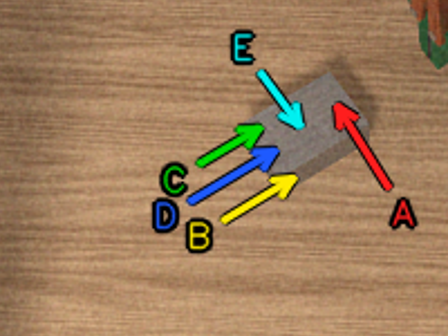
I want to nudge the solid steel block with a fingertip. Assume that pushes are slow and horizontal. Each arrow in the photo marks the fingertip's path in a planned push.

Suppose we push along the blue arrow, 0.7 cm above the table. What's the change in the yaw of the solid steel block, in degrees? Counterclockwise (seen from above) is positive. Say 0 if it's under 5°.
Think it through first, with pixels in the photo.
The push goes from [191, 201] to [274, 151].
In the photo, it goes mostly right.
The center of mass is at [305, 132].
The push's line passes through the center of mass.
Pushing right, through the center of mass, slides it with almost no turn.
Answer: 0
